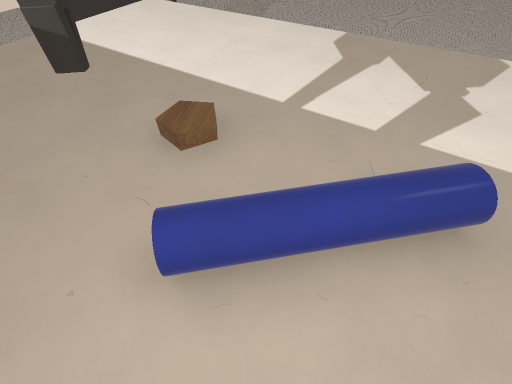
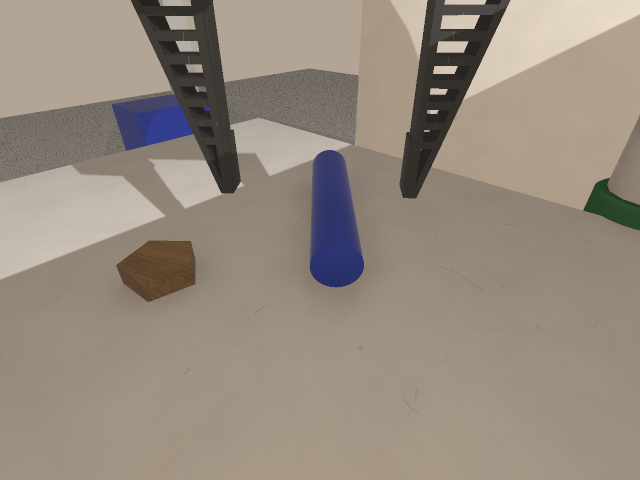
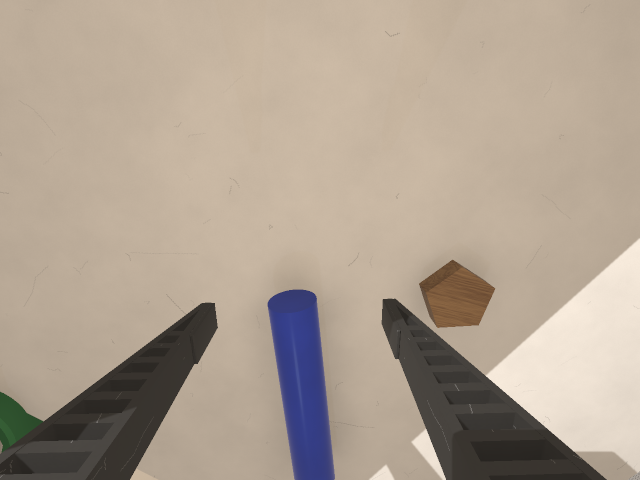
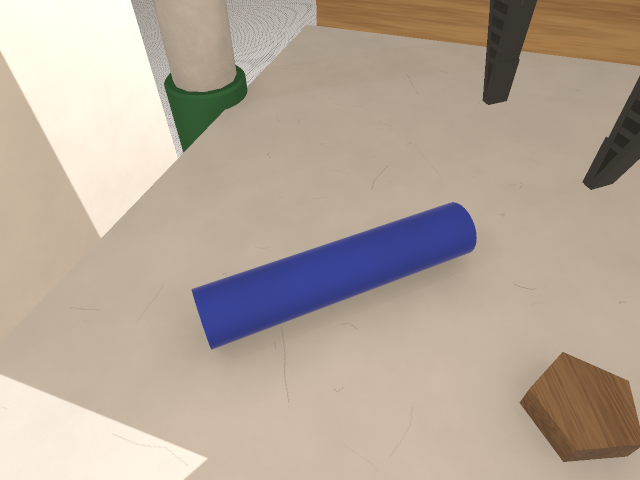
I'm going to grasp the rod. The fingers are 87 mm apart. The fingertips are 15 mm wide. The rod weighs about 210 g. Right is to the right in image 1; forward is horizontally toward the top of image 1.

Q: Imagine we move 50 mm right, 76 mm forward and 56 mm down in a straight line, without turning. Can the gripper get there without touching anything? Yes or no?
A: Yes
